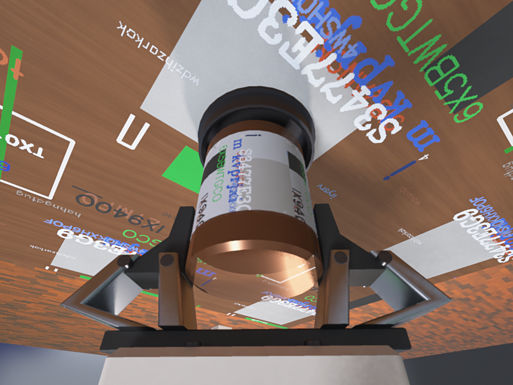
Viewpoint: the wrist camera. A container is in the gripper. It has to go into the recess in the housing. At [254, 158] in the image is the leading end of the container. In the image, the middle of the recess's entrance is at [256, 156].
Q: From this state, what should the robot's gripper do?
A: It's lined up and straight, so push it straight in.
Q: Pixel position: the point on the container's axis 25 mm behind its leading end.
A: [254, 194]
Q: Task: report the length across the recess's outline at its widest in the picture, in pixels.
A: 103
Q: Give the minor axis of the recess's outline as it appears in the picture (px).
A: 79
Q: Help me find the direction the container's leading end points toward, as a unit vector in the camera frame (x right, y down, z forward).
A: [0.00, -0.76, 0.66]
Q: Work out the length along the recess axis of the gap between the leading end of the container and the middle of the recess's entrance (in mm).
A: 1
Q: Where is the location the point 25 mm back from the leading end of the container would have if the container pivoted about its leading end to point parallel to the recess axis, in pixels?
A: [254, 194]
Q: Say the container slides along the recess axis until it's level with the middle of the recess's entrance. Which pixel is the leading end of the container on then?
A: [254, 156]
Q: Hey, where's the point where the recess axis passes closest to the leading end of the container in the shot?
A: [256, 158]
